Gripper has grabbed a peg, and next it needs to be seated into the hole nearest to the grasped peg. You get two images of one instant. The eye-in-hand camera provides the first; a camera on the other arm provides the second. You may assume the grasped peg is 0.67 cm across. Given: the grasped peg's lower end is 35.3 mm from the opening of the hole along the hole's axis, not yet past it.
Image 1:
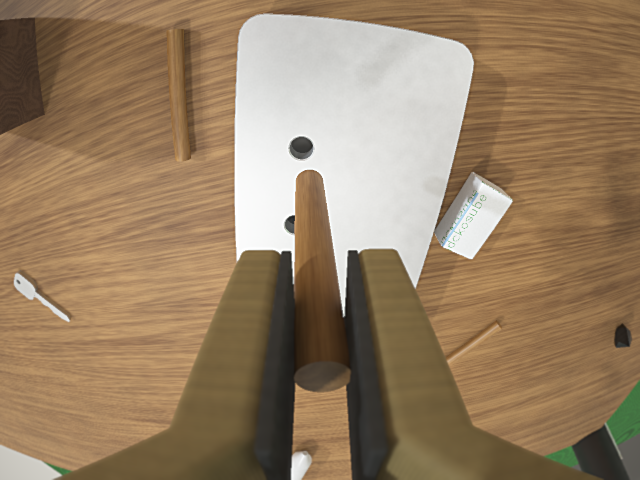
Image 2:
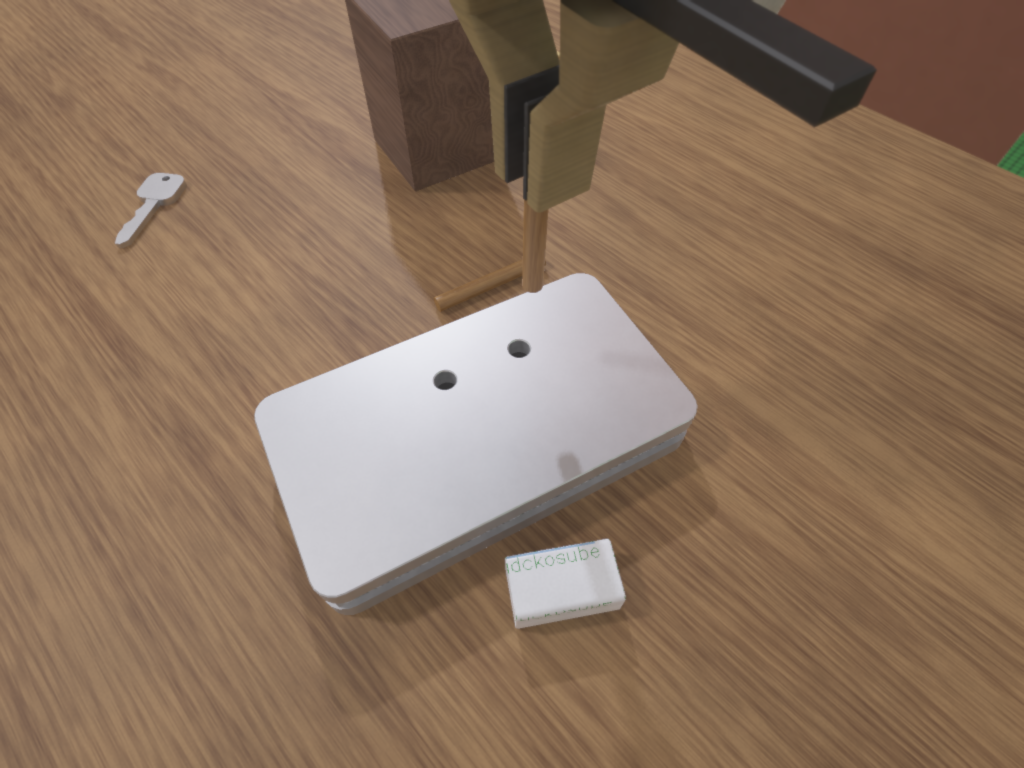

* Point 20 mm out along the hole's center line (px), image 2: (519, 312)
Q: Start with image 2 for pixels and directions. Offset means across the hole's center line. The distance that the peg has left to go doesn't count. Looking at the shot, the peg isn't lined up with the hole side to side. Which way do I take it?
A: Left
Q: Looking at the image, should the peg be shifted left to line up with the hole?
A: Yes
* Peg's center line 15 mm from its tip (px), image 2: (534, 251)
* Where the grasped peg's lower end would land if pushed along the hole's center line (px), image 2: (529, 351)
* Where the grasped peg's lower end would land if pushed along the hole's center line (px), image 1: (311, 141)
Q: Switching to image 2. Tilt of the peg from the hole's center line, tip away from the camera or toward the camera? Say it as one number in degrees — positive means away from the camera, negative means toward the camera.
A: 3
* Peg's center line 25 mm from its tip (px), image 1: (313, 241)
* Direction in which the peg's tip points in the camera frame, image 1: [-0.05, -0.56, 0.83]
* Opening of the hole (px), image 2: (519, 348)
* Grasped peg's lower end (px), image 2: (532, 284)
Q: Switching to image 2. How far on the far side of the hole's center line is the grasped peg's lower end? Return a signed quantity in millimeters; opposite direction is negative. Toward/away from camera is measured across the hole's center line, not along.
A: -1.5
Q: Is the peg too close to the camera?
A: Yes.
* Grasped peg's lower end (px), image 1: (309, 182)
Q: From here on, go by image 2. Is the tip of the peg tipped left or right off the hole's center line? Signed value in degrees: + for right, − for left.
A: 0
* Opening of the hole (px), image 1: (301, 148)
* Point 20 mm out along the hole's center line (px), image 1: (298, 169)
